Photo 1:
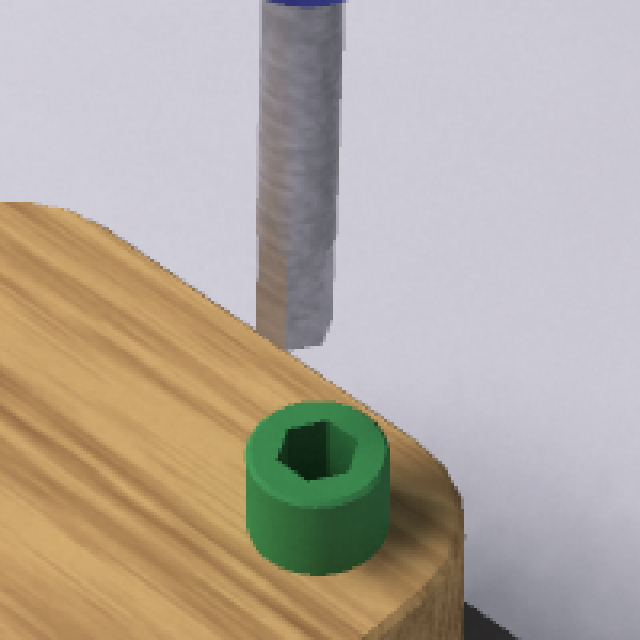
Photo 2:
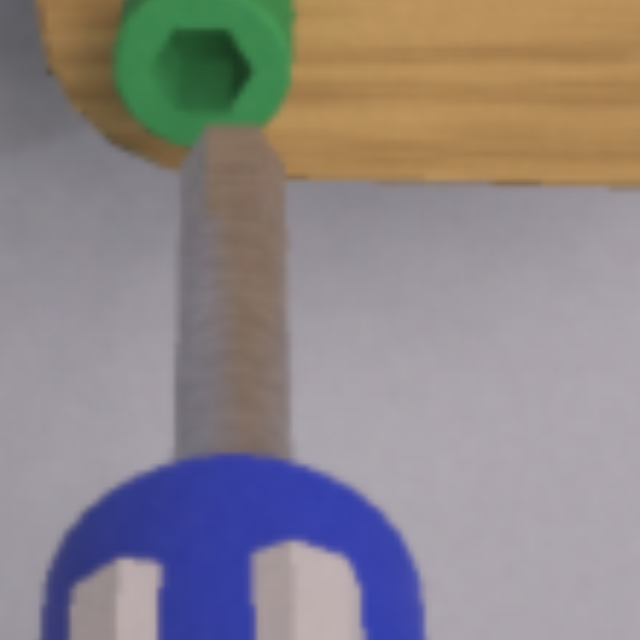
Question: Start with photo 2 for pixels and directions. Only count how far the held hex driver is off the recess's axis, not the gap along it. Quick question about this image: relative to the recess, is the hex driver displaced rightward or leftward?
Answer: It's displaced rightward.
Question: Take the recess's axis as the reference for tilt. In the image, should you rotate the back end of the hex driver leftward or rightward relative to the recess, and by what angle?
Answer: Leftward, 3°
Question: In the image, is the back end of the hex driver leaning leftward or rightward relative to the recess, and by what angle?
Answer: Rightward, 3°
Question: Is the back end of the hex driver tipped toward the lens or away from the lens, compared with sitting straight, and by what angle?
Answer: Away from the lens, 5°
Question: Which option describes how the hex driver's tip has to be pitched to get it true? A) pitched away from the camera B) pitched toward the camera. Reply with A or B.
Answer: A
